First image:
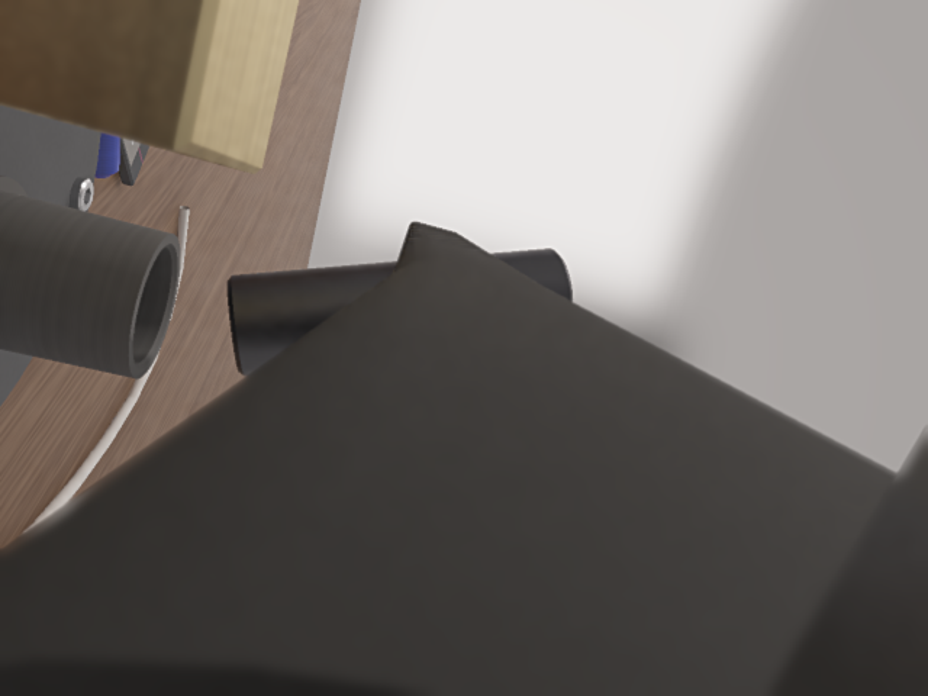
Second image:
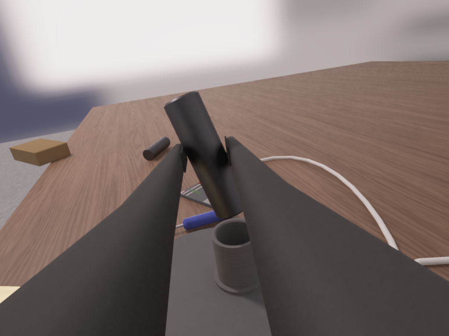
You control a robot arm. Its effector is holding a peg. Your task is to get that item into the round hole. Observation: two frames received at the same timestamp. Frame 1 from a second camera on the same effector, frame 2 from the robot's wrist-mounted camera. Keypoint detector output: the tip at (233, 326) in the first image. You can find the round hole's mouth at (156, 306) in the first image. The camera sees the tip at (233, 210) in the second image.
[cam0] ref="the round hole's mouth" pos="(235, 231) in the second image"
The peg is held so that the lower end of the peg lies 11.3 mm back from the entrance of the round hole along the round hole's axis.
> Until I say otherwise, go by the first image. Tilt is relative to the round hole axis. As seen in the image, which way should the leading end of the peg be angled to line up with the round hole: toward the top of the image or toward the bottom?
top
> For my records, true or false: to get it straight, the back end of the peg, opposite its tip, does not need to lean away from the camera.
True
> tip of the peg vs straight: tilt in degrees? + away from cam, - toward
-4°
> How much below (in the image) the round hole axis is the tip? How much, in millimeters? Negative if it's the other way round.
0.3
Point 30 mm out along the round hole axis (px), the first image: (354, 353)
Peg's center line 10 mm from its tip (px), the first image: (300, 319)
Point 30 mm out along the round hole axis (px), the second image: (227, 172)
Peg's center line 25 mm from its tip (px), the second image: (209, 159)
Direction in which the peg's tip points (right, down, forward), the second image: [0.41, 0.89, 0.19]
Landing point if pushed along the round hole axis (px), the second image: (235, 231)
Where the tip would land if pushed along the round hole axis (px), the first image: (156, 308)
